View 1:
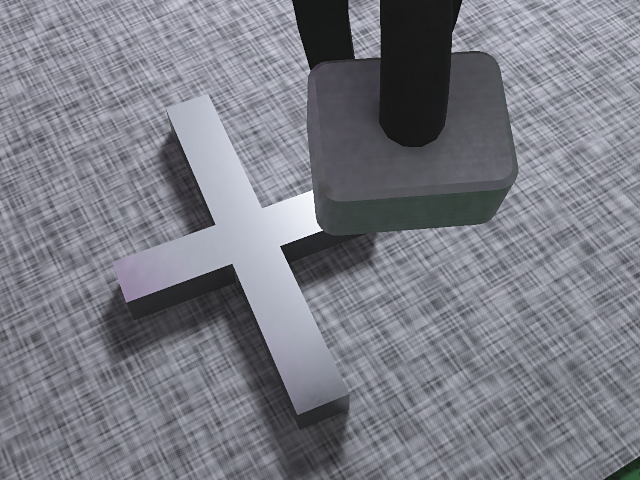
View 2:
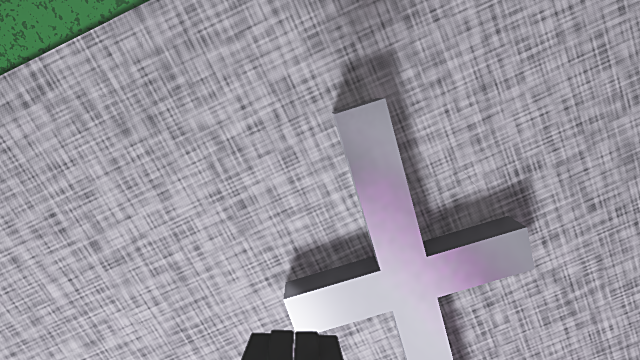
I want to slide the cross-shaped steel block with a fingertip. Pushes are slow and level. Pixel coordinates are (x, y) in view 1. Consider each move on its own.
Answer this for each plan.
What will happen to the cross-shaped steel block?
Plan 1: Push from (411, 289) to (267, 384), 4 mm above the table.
It slides, and turns clockwise by about 25° (seen from above).
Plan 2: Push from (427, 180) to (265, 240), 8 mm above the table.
It slides along with almost no turn.
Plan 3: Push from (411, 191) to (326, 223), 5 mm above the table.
It slides along with almost no turn.
